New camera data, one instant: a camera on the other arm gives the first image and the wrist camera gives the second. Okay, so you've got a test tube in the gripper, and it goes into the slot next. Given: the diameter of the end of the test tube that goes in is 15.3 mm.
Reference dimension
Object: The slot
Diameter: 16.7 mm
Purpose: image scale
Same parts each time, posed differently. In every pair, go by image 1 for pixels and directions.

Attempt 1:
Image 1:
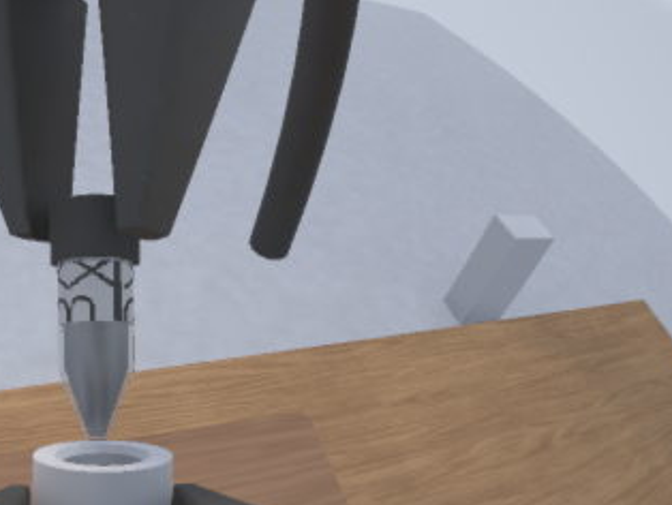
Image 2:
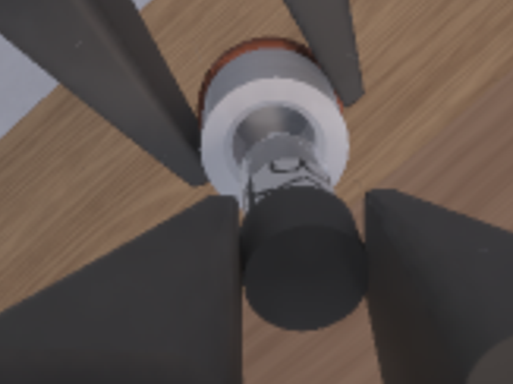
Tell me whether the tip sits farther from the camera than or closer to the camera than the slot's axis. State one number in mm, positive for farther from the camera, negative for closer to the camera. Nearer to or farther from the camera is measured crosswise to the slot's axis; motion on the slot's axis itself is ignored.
-2.6
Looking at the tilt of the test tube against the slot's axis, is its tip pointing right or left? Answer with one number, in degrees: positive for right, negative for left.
1
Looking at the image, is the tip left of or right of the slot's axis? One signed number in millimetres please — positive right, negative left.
-1.2
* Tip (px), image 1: (96, 440)

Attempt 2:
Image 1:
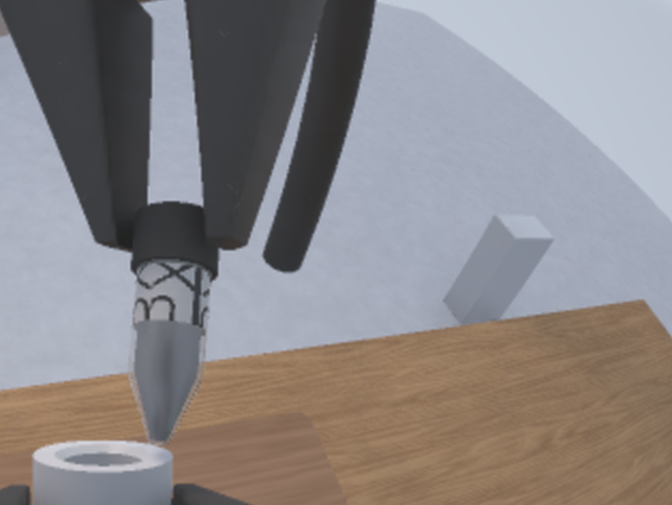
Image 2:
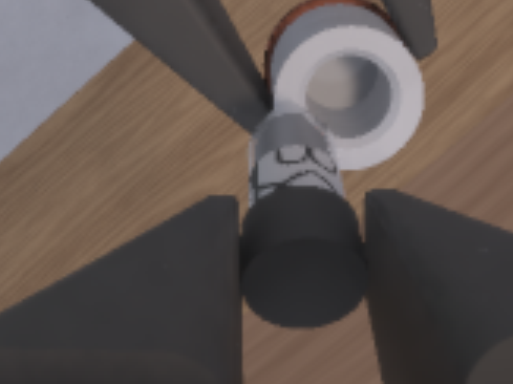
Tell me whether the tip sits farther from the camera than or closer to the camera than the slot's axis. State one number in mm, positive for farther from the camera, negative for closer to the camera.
-4.5
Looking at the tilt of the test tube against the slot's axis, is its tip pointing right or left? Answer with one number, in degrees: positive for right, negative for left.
-5
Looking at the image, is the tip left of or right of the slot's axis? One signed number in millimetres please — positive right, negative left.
11.2
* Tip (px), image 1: (158, 444)

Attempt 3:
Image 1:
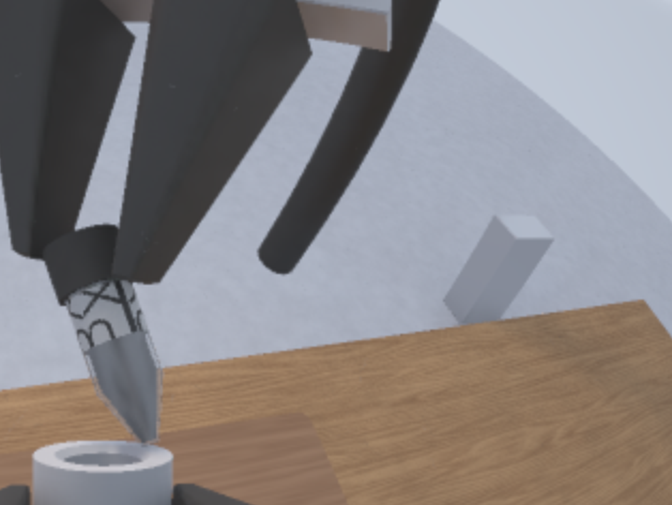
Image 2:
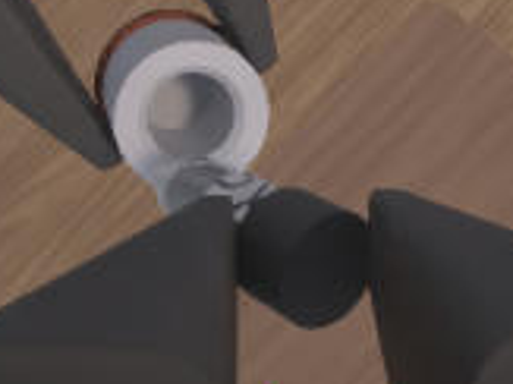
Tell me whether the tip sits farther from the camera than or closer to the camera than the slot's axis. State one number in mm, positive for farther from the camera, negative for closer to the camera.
6.4
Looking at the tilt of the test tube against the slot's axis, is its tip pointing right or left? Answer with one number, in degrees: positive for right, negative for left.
19
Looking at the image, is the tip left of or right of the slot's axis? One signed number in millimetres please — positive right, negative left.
10.0
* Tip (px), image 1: (150, 444)

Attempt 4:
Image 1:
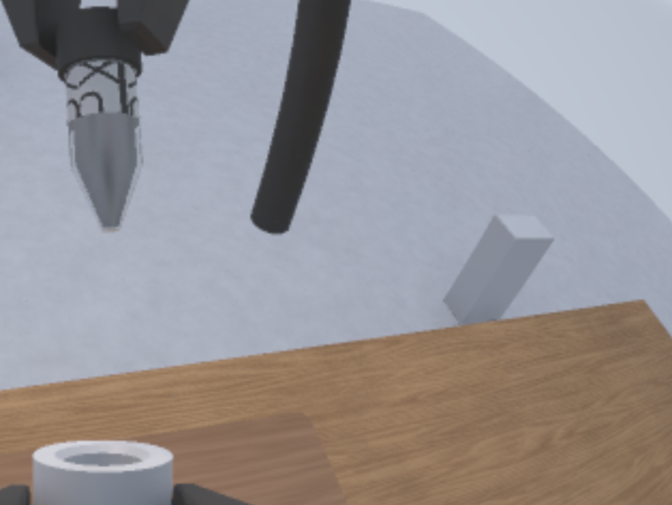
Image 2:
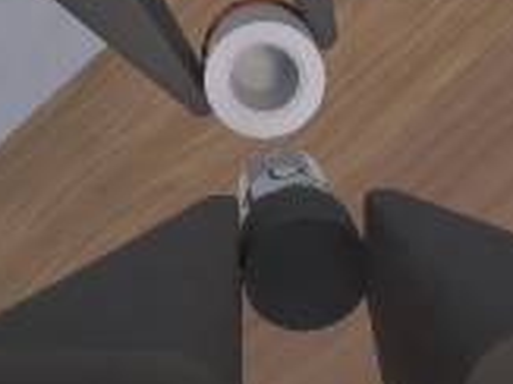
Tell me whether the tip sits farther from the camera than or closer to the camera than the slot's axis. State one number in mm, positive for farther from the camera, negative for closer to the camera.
2.8
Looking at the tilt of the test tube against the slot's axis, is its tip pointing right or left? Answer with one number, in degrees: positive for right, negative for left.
3
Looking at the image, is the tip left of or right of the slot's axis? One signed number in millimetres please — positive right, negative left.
1.6
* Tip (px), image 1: (110, 230)
